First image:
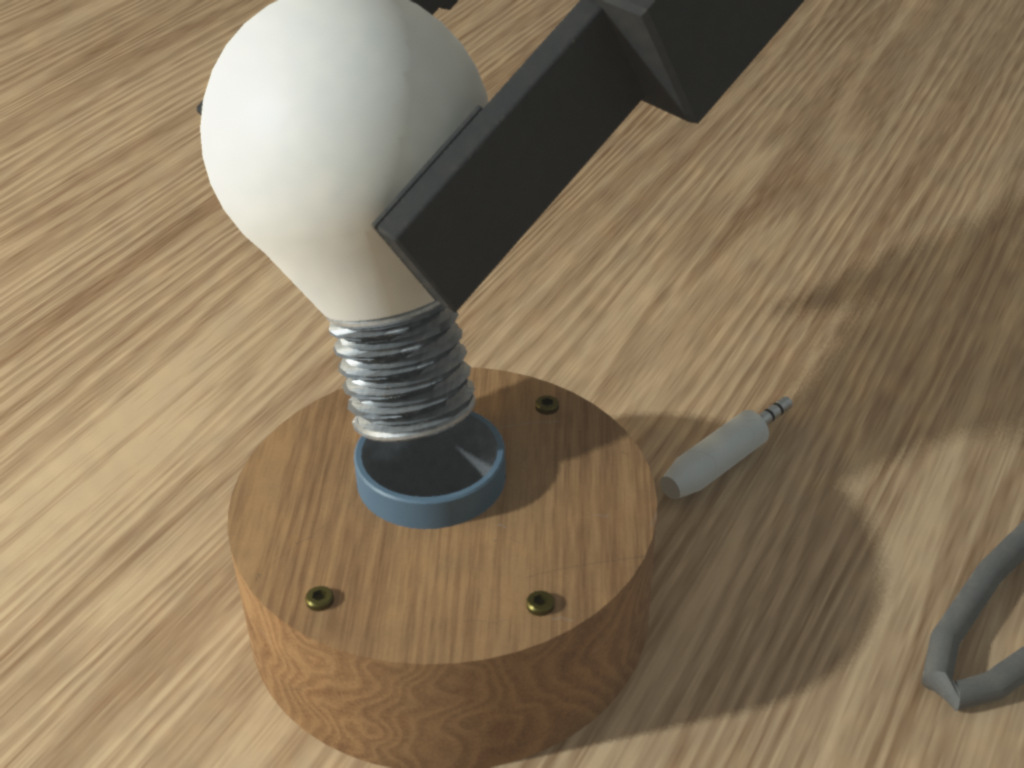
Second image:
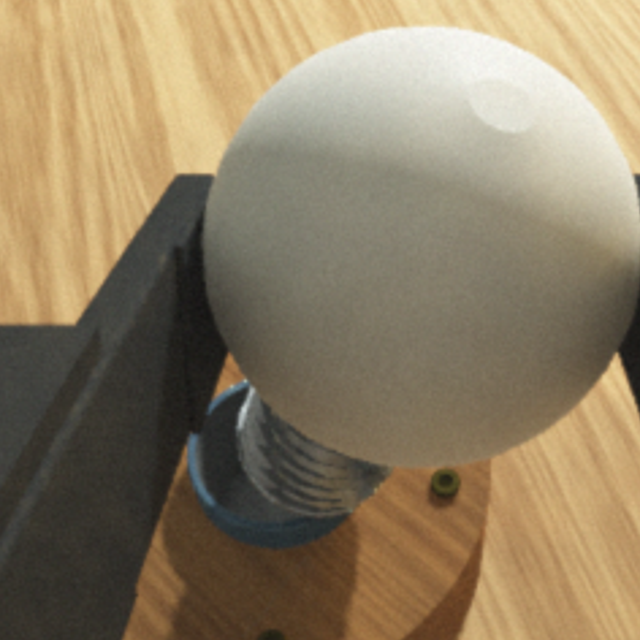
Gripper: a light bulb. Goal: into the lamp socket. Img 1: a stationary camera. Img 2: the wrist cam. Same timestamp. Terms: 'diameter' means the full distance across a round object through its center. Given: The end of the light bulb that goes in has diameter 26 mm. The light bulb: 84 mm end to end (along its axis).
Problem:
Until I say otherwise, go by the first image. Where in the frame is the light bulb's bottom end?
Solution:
[416, 415]

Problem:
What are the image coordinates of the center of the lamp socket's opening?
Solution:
[429, 450]

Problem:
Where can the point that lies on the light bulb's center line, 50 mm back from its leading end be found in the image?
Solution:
[358, 176]

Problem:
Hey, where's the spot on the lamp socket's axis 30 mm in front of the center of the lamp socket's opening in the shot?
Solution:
[420, 328]

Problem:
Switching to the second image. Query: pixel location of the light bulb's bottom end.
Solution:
[311, 448]

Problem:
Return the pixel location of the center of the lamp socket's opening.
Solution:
[275, 448]

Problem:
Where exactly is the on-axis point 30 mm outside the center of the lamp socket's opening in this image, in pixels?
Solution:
[252, 348]

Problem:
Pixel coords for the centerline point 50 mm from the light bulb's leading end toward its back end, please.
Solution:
[403, 282]

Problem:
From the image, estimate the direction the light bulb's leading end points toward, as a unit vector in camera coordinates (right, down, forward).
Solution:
[-0.31, 0.56, 0.77]

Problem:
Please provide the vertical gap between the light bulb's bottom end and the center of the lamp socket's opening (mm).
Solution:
3.9 mm

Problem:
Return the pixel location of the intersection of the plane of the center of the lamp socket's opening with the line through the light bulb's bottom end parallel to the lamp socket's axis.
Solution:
[313, 459]

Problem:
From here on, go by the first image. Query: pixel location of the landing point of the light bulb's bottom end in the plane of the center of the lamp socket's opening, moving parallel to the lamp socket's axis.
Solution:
[417, 430]

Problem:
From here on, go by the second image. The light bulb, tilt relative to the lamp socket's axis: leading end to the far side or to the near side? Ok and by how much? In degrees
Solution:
far side, 7 deg

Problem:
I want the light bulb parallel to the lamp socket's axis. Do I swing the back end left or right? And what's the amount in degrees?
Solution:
left, 17 deg

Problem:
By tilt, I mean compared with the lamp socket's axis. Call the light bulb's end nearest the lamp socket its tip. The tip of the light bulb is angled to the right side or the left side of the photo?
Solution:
It is angled to the left side.

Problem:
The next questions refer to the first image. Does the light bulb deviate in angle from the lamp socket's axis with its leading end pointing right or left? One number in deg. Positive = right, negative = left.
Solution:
8

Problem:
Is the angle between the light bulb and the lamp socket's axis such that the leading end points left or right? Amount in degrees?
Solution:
right, 8 deg
